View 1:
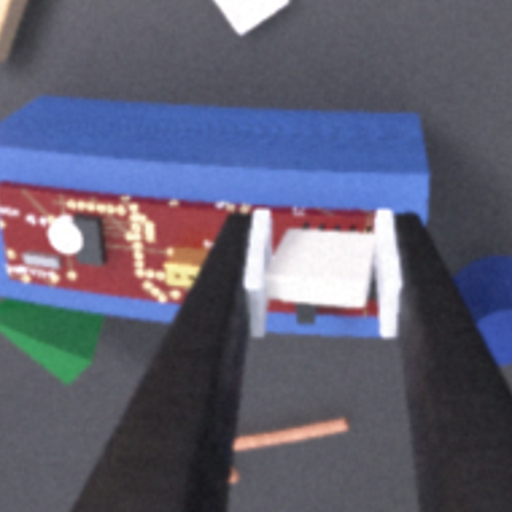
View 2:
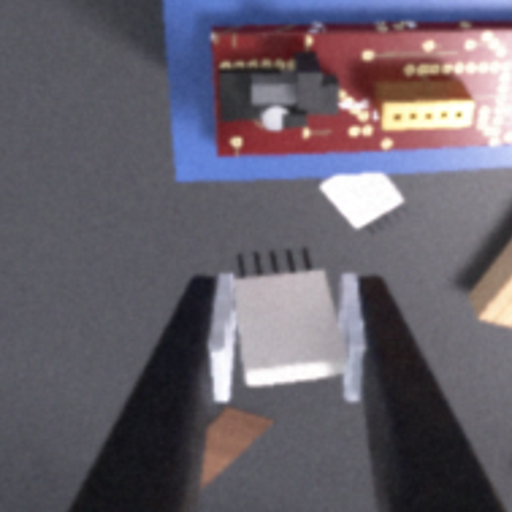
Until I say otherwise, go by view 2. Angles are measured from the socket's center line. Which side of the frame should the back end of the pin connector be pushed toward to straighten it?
Left
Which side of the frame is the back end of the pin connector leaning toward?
Right
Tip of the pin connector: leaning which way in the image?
Left
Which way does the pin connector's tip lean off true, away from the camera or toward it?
Toward
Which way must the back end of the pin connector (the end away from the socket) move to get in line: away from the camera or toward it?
Toward it
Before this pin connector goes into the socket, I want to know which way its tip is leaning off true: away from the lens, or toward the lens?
Toward the lens
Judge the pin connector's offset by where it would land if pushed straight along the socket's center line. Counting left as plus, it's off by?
29.2 mm
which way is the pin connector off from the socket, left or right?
left
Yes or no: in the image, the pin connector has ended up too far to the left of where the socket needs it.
Yes
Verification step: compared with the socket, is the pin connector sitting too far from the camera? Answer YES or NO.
YES
